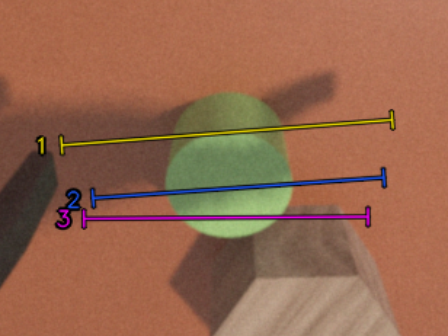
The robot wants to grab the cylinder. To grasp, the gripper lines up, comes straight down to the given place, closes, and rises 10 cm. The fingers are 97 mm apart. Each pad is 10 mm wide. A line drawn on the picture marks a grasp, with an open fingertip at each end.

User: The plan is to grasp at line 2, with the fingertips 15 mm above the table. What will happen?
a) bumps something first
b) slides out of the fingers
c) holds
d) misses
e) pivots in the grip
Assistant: c
